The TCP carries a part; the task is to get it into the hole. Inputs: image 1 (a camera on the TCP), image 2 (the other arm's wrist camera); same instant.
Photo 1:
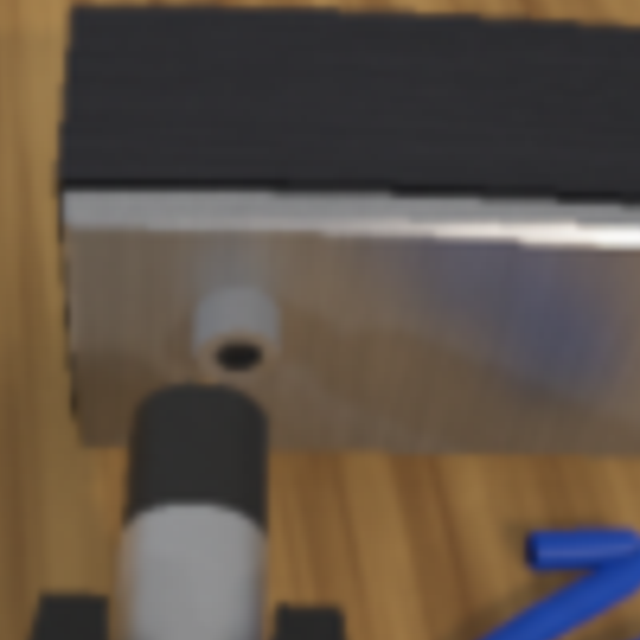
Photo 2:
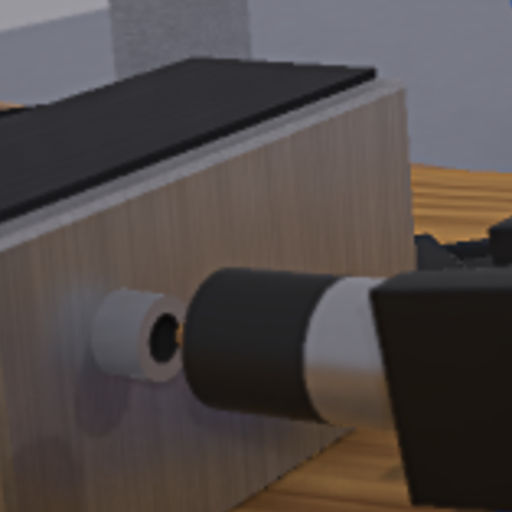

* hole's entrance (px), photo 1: (238, 356)
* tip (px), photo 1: (201, 388)
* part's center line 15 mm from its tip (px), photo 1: (196, 506)
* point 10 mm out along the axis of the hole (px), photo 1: (240, 432)
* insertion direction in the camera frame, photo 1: [0.03, -0.83, 0.56]
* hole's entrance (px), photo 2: (164, 338)
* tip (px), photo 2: (188, 334)
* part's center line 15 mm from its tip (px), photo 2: (307, 347)
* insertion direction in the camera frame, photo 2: [-0.87, -0.07, 0.49]
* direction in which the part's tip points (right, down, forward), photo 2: [-0.85, -0.03, 0.53]
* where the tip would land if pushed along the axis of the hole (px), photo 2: (138, 327)
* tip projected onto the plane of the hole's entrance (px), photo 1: (201, 341)
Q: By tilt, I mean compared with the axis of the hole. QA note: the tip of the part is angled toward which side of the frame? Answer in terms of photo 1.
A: Right
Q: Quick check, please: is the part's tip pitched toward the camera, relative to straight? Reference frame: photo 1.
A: No
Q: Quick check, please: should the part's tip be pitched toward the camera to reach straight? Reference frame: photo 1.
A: Yes
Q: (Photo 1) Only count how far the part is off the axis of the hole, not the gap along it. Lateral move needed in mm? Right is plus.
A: 4.0 mm
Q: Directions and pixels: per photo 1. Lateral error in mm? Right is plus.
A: -4.0 mm
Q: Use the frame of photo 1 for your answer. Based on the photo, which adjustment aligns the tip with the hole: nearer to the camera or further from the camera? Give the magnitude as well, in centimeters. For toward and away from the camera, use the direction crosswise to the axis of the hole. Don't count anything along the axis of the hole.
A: 0.28 cm further
